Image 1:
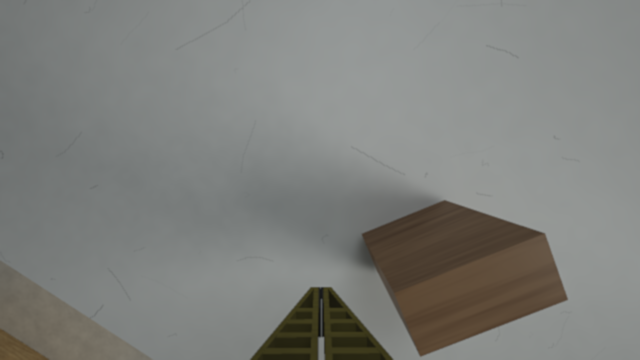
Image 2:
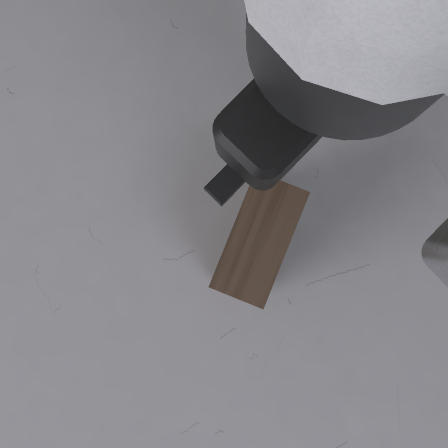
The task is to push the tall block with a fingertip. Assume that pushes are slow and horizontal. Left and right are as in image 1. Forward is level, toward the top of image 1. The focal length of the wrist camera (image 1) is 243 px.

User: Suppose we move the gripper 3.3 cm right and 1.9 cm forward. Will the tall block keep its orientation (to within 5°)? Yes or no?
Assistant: No

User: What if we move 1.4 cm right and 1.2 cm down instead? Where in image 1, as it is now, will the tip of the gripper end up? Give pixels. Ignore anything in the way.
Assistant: (348, 286)

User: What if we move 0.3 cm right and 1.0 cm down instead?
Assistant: (326, 288)

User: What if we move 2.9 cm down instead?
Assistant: (320, 271)

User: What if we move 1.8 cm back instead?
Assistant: (320, 336)

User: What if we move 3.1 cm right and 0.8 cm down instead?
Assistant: (383, 291)
